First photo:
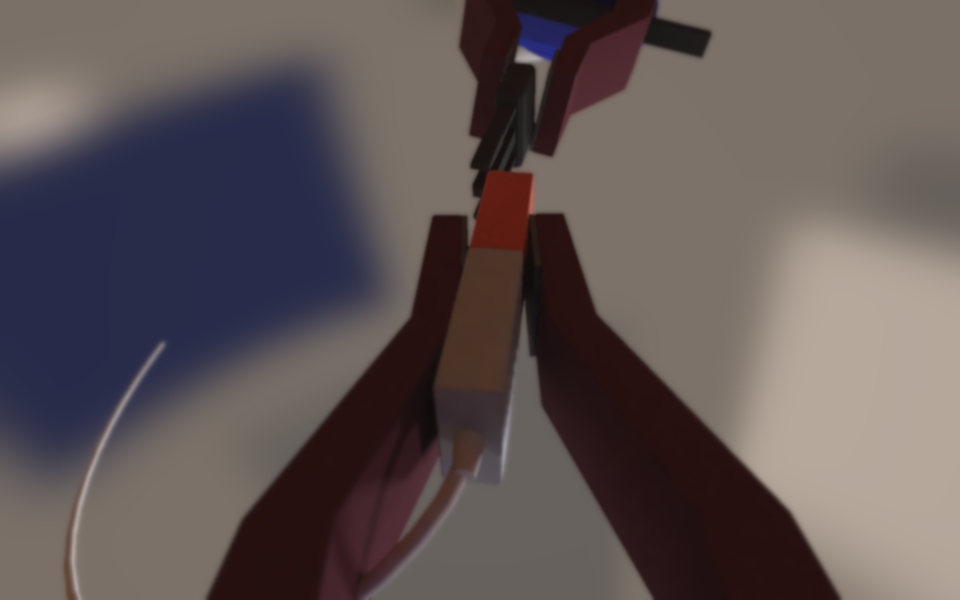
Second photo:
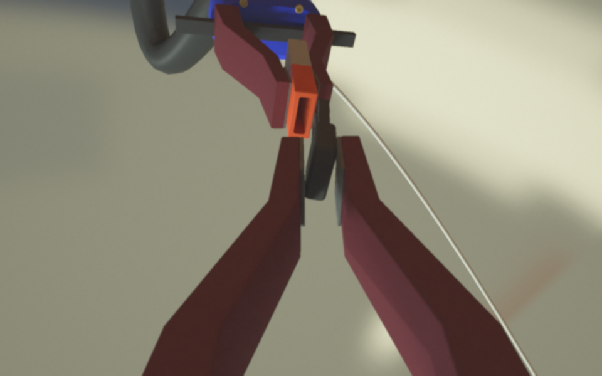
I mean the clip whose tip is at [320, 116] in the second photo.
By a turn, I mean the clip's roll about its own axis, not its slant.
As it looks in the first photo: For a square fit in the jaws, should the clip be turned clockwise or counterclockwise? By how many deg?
Clockwise, 11.2°
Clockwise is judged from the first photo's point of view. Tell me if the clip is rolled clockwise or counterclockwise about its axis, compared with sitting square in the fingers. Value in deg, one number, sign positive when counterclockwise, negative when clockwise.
11.2
